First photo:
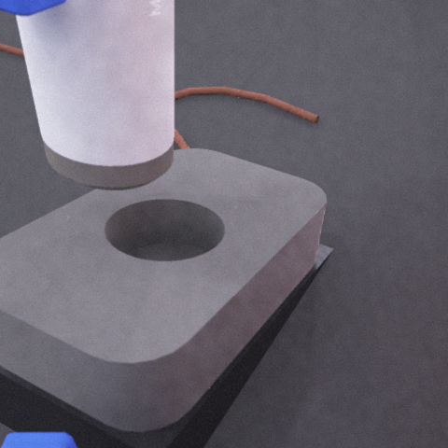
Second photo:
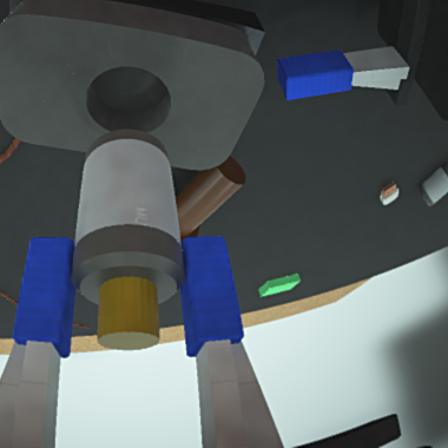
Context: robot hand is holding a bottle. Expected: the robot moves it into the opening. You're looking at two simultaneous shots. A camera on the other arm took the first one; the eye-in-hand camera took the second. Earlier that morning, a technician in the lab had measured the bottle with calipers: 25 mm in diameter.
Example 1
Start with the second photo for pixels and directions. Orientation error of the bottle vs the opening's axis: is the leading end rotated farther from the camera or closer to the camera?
farther
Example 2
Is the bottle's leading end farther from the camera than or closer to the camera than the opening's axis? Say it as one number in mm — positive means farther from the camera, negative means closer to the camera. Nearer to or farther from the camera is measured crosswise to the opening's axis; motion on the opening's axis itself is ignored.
11
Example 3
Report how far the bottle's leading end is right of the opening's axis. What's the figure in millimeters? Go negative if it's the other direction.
1
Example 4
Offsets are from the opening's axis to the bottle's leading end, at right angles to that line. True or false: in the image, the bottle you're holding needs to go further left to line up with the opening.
True
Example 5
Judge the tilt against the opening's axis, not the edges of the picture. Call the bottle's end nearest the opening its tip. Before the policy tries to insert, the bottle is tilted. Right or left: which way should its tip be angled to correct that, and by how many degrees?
Right, 4 degrees
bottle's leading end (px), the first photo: (112, 161)
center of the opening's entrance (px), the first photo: (166, 227)
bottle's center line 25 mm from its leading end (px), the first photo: (99, 27)
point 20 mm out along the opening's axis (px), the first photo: (160, 137)
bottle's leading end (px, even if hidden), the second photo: (127, 158)
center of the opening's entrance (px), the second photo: (128, 103)
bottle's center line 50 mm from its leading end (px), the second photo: (128, 318)
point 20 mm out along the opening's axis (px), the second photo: (123, 148)
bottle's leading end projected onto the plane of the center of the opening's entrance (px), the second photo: (129, 131)
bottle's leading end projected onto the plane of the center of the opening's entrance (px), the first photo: (120, 216)
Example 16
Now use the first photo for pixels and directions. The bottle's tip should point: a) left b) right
b
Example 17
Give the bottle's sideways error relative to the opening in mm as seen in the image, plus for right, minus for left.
-10 mm
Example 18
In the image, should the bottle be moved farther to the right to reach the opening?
Yes
